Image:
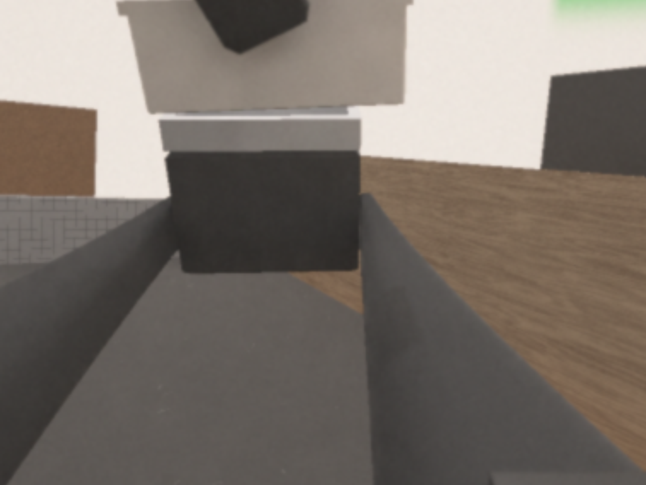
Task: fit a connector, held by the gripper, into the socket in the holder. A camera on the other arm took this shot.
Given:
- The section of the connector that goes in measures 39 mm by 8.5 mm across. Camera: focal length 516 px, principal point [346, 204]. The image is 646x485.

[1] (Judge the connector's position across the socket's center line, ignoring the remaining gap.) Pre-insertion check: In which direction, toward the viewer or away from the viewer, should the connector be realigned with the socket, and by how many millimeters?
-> Away from the viewer, 40.1 mm
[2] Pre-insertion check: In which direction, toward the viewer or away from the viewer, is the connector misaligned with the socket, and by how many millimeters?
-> Toward the viewer, 40.1 mm
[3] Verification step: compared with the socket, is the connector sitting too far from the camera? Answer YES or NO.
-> NO
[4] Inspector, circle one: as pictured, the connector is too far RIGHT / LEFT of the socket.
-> Right
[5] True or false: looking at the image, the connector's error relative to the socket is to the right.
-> True
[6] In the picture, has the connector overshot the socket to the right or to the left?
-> It has overshot to the right.
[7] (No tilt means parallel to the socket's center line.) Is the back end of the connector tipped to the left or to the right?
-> left
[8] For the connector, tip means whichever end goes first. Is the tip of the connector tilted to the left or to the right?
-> The tip is tilted to the right.
